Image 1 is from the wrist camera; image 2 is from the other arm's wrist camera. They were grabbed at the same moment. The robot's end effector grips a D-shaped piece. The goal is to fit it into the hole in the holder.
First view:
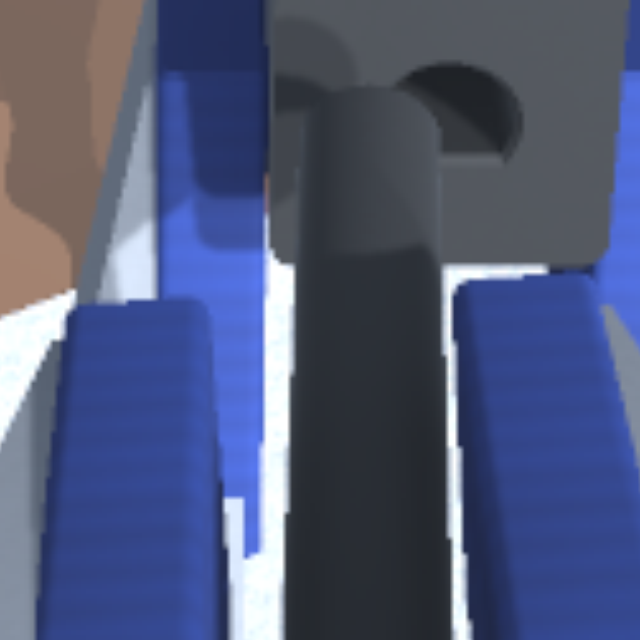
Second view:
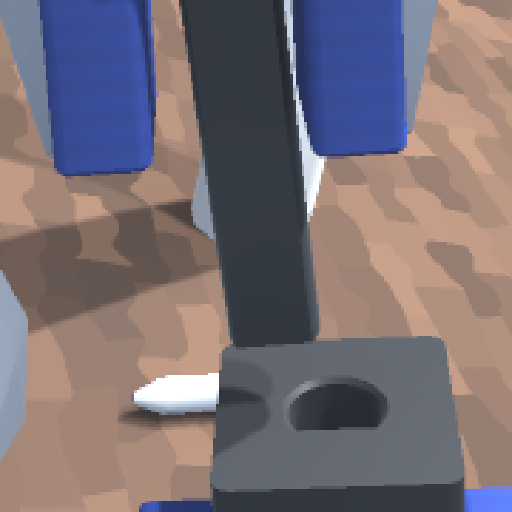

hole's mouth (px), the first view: [446, 126]
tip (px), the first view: [369, 135]
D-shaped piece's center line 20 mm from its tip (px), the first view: [368, 412]
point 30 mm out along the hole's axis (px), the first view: [495, 494]
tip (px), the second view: [275, 329]
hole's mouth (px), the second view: [335, 407]
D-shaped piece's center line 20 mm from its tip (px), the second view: [250, 141]
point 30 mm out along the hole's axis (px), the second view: [324, 99]
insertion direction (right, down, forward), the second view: [0.03, 0.92, 0.38]
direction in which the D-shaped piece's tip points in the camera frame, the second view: [0.08, 0.87, 0.49]
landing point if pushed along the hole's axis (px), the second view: [278, 384]
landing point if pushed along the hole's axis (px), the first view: [364, 75]
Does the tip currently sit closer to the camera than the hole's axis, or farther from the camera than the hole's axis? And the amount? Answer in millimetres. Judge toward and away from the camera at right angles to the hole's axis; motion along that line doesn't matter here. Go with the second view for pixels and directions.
4 mm farther
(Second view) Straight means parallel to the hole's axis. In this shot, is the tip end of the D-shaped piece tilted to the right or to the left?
It's tilted to the right.
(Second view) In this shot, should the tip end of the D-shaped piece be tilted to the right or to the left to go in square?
It should be tilted to the left.
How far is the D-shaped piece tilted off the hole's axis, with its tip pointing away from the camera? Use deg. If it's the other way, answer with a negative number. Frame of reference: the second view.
6.7
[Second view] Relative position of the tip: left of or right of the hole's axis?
left
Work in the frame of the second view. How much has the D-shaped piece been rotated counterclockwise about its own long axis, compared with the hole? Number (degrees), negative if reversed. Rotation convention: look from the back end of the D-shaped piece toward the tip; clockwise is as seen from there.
-0.5
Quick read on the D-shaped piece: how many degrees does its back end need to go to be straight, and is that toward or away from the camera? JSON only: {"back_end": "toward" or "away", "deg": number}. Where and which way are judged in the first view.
{"back_end": "toward", "deg": 6.3}
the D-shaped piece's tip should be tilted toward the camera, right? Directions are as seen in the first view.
no
